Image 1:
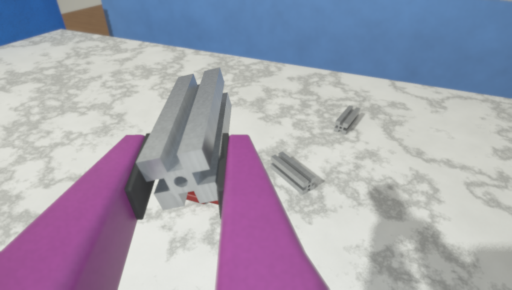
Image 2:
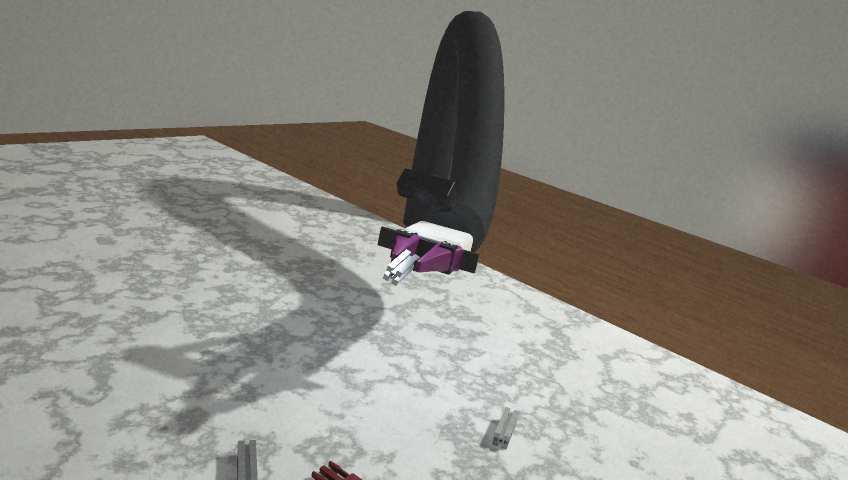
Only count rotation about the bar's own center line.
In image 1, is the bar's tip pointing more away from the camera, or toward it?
away
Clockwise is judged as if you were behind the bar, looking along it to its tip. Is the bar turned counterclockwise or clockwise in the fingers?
counterclockwise
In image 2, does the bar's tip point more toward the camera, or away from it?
toward
